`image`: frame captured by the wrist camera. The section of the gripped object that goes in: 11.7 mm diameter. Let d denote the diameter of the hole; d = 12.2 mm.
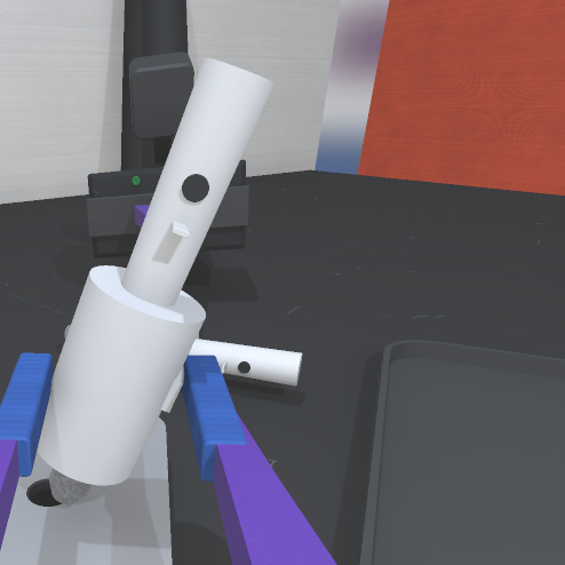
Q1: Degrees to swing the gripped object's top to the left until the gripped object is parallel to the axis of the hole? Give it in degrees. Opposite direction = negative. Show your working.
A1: Tip at [64, 495]
50 mm back along its center line: [129, 337]
If it were straight, that would be at [59, 322]
The difference has a component of 69.4 px to the right
At about 4.26 px/mm, that's 69.4 / 4.26 = 16.3 mm
Its top leans asin(16.3 / 50) = 19° that way, so its tip points to the left
=> 19

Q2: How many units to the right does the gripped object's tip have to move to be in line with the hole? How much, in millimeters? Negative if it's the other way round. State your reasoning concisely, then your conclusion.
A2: Tip at [64, 495], hole at [49, 492]
Gap along the axis ≈ 4.0 mm
Pushed straight in, it lands at [65, 507]
Its miss has a component of 14.9 px to the right
Scale that way ≈ 3.56 px/mm
Offset = 14.9 / 3.56 = 4.2 mm
=> -4.2

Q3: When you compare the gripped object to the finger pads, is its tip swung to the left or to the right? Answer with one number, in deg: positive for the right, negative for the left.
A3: -19

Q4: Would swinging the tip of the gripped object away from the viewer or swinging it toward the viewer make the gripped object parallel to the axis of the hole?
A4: toward

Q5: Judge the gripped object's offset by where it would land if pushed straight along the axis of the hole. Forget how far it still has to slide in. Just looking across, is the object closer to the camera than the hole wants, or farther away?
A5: closer

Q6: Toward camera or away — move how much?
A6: 7.2 mm away from the camera.
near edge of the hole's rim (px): [49, 505]
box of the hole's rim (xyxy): [28, 479, 70, 505]
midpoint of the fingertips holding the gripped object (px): [116, 370]
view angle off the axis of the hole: 53 degrees
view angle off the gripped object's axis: 51 degrees
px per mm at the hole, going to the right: 3.5
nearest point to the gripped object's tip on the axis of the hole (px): [49, 480]
